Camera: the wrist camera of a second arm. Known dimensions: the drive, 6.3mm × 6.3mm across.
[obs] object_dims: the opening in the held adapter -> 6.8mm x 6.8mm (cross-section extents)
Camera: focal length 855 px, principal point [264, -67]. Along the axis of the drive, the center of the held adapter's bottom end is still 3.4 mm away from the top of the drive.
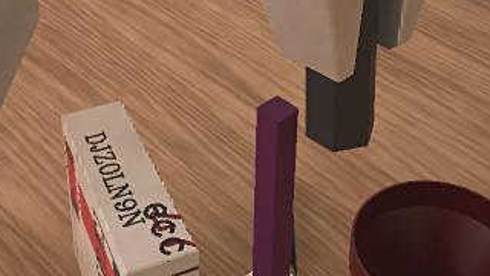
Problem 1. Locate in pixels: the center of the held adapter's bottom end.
[340, 131]
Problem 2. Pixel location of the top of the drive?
[277, 108]
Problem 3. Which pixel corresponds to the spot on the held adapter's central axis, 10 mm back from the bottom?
[340, 87]
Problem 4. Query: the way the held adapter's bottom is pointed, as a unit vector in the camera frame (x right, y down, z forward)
[0.02, 0.92, 0.40]
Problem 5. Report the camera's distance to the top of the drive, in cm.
17.9 cm
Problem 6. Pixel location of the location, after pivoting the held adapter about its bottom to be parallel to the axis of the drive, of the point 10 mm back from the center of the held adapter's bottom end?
[343, 89]
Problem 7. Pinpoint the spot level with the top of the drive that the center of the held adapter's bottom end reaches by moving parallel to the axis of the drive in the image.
[338, 145]
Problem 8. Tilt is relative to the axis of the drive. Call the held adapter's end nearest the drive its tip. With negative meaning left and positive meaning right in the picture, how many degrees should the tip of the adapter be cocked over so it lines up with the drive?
-3°
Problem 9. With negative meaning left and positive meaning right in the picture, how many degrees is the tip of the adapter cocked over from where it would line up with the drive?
3°
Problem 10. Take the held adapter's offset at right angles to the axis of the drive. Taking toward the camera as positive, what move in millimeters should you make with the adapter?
-10 mm
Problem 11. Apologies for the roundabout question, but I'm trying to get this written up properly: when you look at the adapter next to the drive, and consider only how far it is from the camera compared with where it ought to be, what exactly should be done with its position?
Move it farther from the camera
